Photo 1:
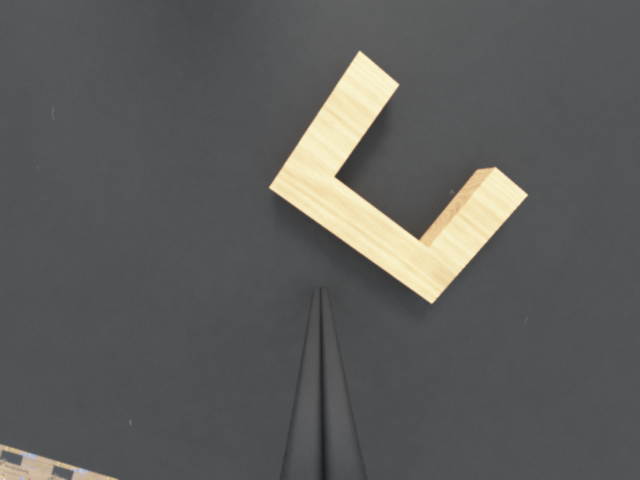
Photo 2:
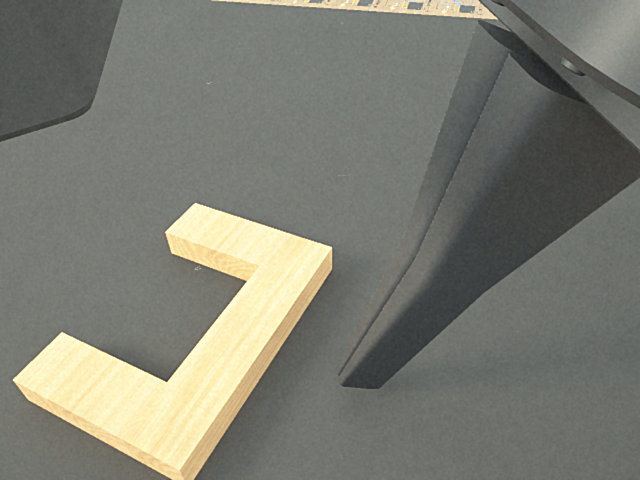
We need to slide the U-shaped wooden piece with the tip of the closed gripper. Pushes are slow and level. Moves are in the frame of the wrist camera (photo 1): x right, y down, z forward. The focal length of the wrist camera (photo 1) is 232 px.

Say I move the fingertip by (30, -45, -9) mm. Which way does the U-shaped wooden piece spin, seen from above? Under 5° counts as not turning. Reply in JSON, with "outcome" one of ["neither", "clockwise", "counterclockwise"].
{"outcome": "neither"}

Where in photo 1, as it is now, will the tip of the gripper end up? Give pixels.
(378, 211)
